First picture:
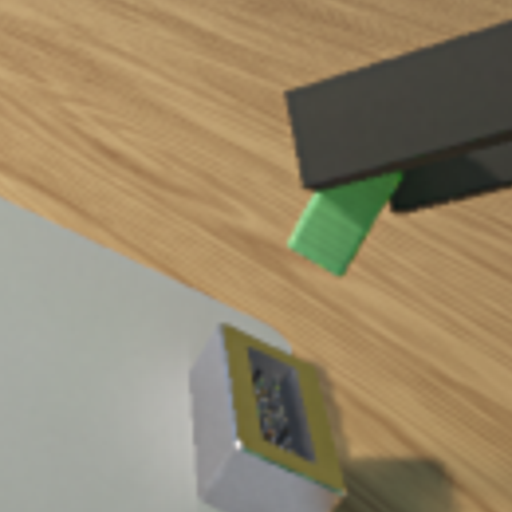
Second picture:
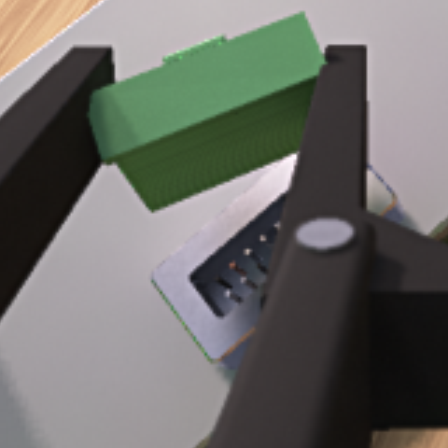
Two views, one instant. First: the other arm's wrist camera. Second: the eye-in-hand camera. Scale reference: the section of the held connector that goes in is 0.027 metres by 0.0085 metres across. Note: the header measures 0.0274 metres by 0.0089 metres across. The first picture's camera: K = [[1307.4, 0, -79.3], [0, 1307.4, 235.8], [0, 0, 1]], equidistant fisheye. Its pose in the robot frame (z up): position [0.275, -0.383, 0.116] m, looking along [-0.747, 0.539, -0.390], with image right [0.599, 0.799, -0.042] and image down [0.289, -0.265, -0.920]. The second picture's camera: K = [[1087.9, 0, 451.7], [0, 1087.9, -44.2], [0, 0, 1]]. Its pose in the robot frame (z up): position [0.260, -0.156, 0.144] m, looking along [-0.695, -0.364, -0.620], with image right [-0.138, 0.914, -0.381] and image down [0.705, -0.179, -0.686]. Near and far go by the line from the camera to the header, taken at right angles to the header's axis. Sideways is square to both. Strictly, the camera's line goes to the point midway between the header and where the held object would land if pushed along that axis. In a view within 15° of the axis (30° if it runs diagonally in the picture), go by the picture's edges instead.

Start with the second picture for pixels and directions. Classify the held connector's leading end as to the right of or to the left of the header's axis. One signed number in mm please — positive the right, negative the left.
-0.6
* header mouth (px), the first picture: (280, 401)
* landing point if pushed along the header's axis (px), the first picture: (242, 369)
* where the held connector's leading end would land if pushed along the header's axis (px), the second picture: (273, 189)
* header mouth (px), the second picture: (273, 236)
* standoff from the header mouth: 21.8 mm
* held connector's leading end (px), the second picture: (235, 148)
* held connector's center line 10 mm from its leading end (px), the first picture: (354, 186)
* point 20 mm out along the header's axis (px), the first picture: (352, 289)
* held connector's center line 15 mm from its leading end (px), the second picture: (217, 106)
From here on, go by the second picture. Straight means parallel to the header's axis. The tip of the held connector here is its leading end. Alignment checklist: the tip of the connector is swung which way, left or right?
left
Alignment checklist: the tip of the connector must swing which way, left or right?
right
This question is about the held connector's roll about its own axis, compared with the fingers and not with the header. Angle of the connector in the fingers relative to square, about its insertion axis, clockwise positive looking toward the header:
-23.8°
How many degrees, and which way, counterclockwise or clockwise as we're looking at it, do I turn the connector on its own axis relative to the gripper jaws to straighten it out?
23.8 degrees clockwise
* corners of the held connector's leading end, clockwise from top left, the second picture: (132, 160), (314, 86), (336, 137), (150, 214)
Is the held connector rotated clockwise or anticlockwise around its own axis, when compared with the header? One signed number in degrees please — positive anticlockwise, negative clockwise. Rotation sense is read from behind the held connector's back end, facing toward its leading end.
-16.8
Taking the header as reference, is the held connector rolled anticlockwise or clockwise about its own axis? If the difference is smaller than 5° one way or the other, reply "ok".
clockwise
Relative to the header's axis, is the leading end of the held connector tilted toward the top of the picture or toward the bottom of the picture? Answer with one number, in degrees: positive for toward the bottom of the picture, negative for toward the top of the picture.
+4.1
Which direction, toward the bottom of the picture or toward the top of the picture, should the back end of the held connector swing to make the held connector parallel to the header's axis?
down
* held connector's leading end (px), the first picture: (319, 247)
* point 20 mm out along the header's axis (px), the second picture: (238, 204)
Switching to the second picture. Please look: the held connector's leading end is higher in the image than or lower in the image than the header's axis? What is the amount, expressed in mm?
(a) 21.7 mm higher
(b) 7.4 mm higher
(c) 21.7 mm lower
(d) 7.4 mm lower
b
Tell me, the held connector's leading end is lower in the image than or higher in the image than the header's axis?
higher
